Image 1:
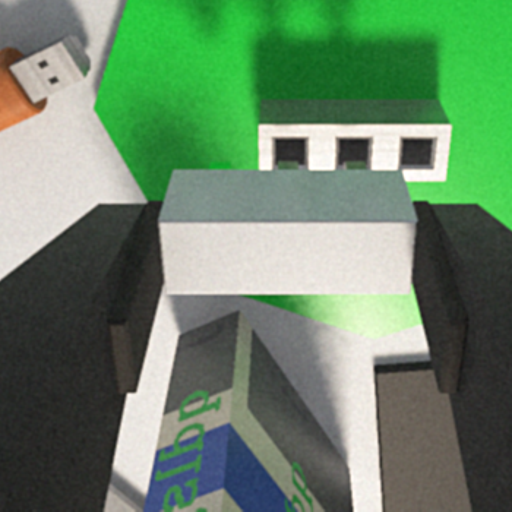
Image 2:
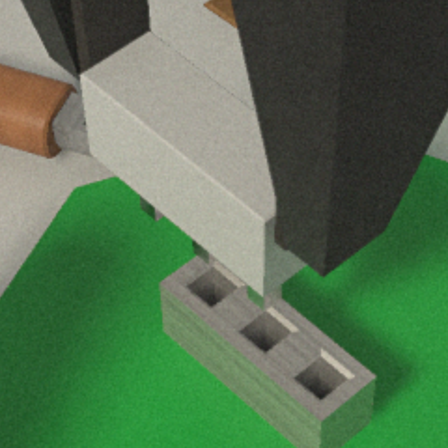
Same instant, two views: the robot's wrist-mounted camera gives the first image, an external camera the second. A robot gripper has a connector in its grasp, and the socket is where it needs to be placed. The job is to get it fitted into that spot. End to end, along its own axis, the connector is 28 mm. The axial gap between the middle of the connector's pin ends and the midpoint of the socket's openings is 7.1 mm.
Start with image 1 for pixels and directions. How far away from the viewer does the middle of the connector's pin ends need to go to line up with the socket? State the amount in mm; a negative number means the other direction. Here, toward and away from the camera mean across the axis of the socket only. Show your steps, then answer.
Image 1: leading end at [287, 170], socket at [353, 153]
Image 2: leading end at [209, 252], socket at [265, 328]
Let g be the gap along the axis, d the offset away from image 1's camera, and s the offset to the right in image 1
s ≈ -12.4 mm
In image 1 it looks 0.9 mm out along the axis: 0.46 g + 0.89 d + 0.09 s = 0.9
In image 2 it looks 11.5 mm out along the axis: 0.6 g - 0.61 d - 0.52 s = 11.5
Solving: g = 7.0 mm, d = -1.4 mm
Answer: 1.4

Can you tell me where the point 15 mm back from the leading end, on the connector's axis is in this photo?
[287, 213]

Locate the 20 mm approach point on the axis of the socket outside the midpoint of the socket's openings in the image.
[363, 207]

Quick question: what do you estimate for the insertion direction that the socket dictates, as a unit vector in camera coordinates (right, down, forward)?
[0.00, -0.46, 0.89]

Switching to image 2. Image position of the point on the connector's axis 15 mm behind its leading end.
[206, 185]

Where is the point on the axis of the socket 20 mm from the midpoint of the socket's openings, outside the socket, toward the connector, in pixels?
[266, 243]

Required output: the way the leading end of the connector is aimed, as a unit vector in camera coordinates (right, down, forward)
[-0.02, 0.53, 0.85]

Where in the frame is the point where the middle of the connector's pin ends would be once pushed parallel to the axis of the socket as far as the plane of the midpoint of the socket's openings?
[211, 281]

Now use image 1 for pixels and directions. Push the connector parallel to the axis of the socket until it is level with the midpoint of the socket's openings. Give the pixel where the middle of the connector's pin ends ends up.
[287, 152]
